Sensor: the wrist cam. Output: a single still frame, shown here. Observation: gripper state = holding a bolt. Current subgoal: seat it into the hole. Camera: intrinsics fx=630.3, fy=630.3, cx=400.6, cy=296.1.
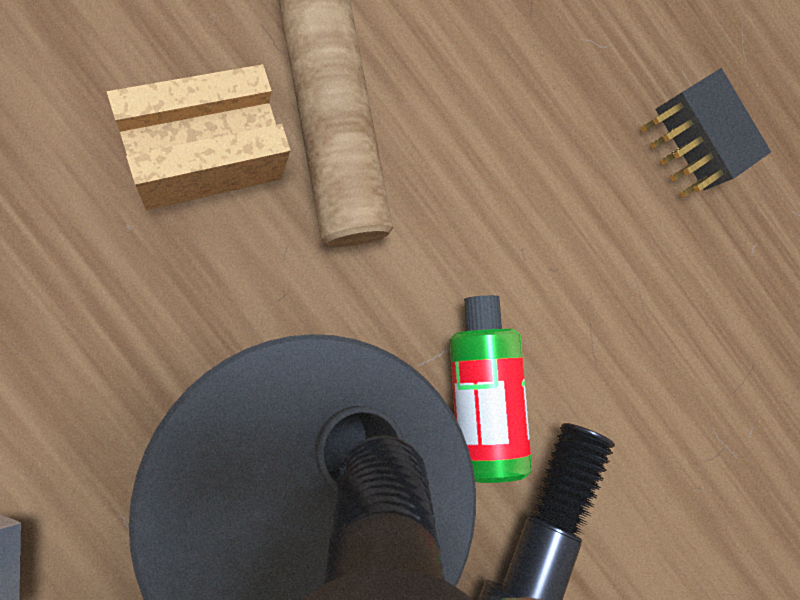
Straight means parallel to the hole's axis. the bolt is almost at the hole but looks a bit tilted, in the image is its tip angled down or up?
its tip is angled up.
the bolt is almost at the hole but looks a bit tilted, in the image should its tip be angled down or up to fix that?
its tip should be angled down.
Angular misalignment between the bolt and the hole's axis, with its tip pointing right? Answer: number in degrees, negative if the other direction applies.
+13
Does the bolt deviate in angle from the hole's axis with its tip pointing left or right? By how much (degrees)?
13° right
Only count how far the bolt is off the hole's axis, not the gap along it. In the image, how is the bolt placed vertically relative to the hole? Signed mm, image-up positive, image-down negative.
-2.8 mm
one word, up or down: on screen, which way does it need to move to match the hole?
up
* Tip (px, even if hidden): (382, 475)
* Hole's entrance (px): (362, 451)
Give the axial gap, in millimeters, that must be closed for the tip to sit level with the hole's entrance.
Unclear when looking along the axis: about 11 to 29 mm. A look from the side would help.
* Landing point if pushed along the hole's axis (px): (359, 462)
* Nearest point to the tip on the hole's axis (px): (385, 462)
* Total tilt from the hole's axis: 22°
